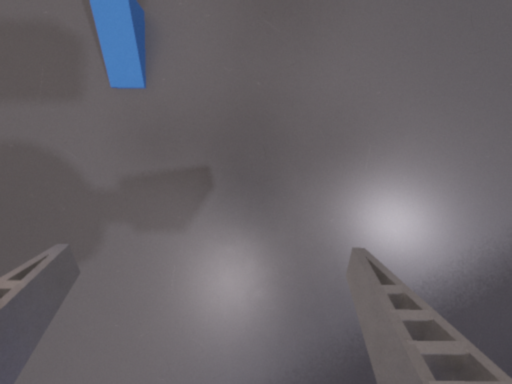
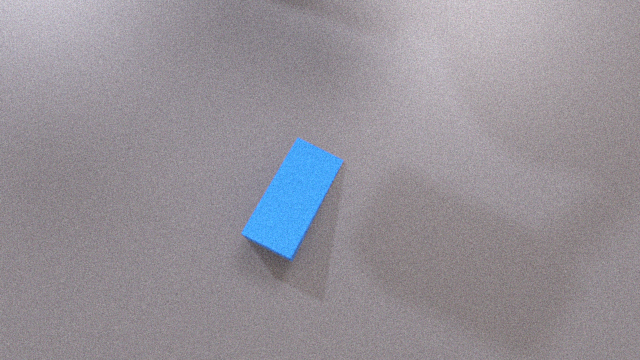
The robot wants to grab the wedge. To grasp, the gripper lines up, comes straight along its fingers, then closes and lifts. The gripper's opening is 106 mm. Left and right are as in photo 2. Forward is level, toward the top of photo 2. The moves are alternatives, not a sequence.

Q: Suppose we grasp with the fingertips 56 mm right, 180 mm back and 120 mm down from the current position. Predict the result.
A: A finger hits the wedge on the way in.

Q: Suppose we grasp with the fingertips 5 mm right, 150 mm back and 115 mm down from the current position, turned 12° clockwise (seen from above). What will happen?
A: It's held firmly, and lifts cleanly.

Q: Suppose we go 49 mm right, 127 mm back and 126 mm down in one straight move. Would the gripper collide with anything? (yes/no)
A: yes

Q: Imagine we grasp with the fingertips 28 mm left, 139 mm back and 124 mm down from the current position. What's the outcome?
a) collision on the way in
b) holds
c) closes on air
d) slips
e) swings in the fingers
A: a

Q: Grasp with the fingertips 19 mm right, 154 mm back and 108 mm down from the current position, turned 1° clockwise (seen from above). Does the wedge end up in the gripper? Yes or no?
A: Yes

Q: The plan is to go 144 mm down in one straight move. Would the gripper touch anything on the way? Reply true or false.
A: true

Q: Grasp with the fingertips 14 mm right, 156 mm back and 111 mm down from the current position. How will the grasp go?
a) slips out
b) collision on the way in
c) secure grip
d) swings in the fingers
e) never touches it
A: c

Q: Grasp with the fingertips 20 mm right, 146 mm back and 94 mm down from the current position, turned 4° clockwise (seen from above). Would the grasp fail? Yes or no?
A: Yes

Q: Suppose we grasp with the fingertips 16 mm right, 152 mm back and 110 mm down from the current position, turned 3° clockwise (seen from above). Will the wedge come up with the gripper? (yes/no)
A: yes

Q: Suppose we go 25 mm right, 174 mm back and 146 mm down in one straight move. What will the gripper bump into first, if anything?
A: The table

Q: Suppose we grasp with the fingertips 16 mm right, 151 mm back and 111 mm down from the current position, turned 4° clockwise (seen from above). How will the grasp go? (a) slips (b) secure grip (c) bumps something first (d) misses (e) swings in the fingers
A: b

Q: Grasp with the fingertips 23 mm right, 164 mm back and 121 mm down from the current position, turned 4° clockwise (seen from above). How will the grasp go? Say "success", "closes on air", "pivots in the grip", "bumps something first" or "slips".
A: bumps something first

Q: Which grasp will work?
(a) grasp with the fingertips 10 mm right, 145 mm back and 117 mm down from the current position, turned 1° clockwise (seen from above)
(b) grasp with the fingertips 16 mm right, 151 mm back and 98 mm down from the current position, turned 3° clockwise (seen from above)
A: (a)
